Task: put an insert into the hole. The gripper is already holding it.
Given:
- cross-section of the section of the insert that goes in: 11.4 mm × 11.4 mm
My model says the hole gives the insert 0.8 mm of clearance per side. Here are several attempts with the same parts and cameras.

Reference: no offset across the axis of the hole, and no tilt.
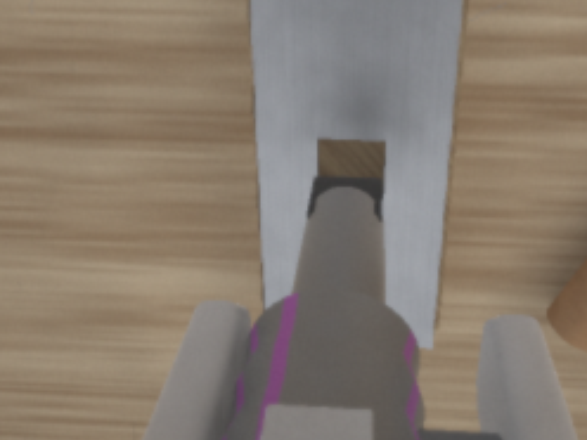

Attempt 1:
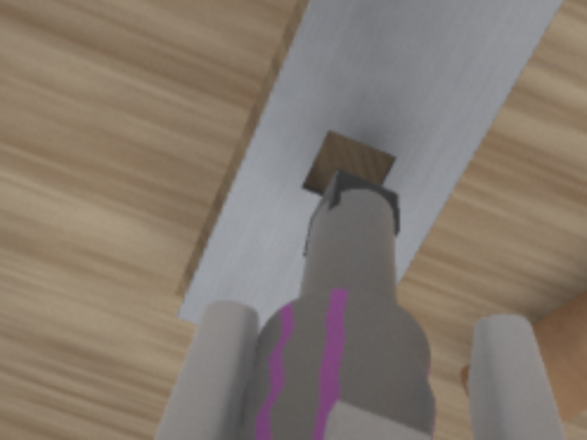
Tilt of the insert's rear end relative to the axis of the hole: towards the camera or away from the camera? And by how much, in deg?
1° away

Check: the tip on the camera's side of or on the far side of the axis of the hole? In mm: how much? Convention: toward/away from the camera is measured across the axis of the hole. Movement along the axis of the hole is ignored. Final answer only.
4 mm to the far side

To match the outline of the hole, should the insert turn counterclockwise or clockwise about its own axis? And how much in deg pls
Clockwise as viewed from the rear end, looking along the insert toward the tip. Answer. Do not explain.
2° counterclockwise

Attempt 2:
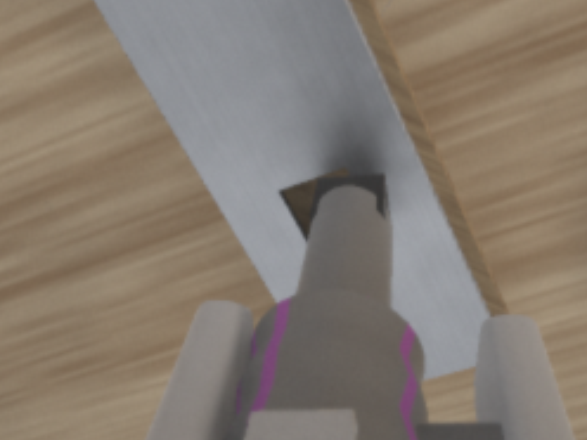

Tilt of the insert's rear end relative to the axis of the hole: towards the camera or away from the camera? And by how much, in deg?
1° away

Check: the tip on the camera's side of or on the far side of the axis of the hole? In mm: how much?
3 mm to the camera's side

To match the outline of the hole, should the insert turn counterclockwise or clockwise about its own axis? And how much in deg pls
16° counterclockwise

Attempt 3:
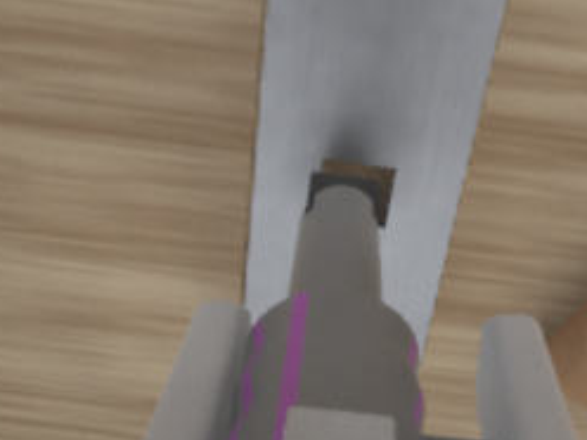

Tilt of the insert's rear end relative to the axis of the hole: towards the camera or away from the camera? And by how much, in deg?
0°

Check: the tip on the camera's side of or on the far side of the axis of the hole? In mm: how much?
0 mm

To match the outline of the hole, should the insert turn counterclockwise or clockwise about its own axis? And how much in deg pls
1° counterclockwise

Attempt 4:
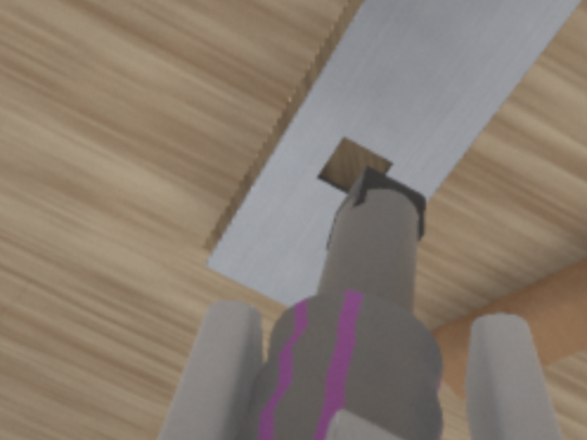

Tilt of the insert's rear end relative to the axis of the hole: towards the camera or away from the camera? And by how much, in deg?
1° away

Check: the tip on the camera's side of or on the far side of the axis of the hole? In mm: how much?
12 mm to the camera's side

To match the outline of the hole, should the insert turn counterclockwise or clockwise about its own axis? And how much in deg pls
2° clockwise

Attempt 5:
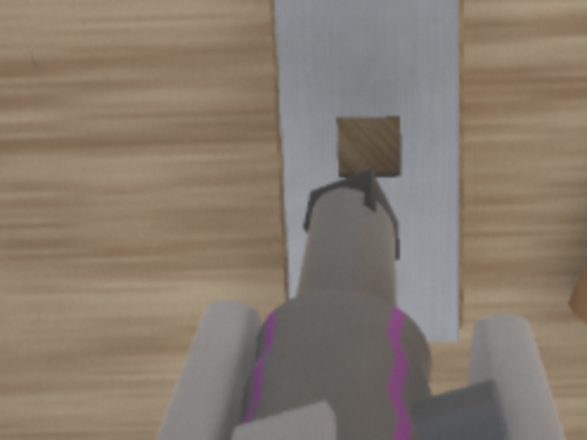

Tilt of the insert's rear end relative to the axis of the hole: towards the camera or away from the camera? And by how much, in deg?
11° away

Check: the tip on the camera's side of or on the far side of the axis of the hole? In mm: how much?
3 mm to the far side

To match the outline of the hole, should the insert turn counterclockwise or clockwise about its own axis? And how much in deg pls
23° clockwise

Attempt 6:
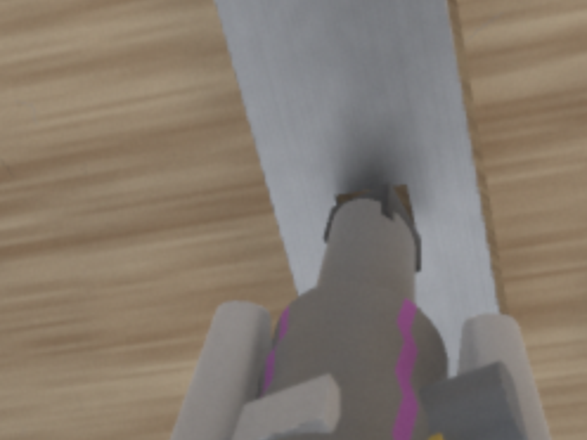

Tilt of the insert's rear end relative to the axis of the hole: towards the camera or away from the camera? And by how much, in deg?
2° towards

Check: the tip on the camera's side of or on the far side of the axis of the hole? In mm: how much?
2 mm to the camera's side

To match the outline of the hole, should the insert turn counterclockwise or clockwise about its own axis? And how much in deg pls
17° clockwise

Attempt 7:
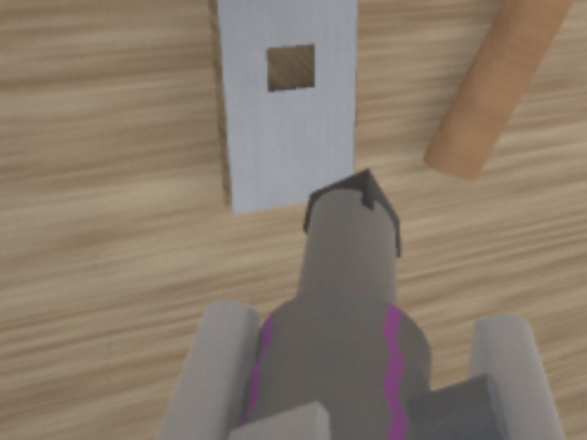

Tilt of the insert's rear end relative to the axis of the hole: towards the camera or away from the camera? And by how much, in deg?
7° towards

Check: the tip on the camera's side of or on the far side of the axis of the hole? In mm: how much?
1 mm to the far side

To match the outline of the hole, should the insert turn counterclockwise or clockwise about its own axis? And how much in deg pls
29° clockwise
